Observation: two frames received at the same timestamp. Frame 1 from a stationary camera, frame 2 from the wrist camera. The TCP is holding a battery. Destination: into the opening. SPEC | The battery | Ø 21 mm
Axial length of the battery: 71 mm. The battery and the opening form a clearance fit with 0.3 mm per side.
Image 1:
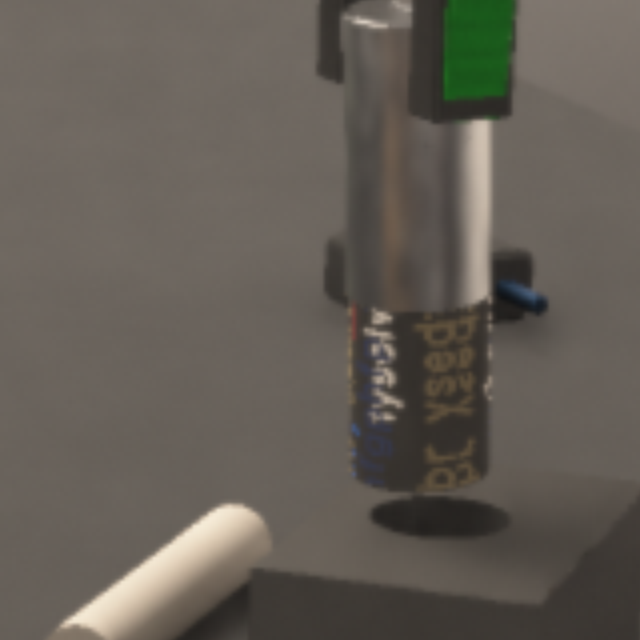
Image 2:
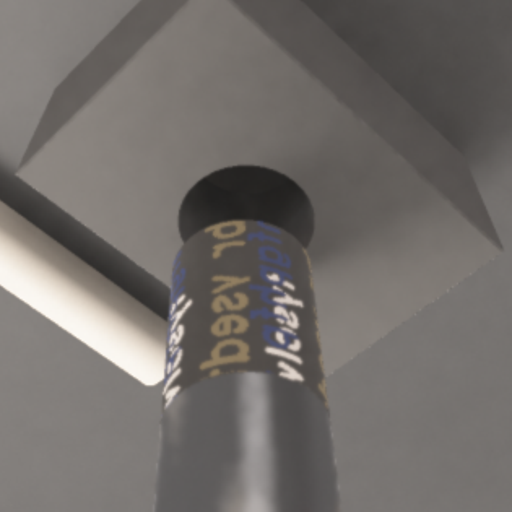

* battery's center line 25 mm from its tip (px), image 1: (418, 311)
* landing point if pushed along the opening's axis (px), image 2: (242, 241)
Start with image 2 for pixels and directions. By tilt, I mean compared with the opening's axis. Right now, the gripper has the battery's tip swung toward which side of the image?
Left
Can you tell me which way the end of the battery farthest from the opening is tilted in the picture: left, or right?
Right
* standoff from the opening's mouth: 8 mm
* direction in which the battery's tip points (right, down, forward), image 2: [-0.03, -0.54, 0.84]
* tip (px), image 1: (419, 470)
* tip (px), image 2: (241, 271)
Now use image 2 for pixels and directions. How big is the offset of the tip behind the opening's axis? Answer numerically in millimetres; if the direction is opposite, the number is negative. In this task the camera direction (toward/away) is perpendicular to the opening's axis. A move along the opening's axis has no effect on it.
4
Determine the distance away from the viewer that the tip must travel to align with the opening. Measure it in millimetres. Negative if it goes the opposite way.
-4
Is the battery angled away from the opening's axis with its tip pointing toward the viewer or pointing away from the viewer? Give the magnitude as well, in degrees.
4° toward
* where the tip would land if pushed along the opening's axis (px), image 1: (417, 518)
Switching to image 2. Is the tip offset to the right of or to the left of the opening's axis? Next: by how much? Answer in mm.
1 mm left
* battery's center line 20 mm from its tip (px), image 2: (244, 377)
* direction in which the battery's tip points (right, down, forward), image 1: [0.04, 0.91, 0.42]
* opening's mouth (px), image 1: (440, 517)
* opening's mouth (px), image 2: (246, 223)
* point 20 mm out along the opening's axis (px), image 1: (446, 389)
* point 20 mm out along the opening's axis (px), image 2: (245, 309)
